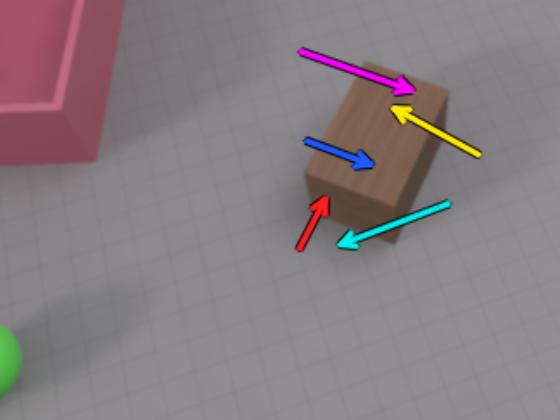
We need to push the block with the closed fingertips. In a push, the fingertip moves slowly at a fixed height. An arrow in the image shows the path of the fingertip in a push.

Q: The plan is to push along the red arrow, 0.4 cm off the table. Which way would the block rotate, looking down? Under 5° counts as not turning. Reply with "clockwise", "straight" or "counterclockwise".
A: clockwise

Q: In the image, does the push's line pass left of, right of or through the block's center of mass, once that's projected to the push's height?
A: Left of it

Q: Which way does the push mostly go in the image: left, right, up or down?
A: up
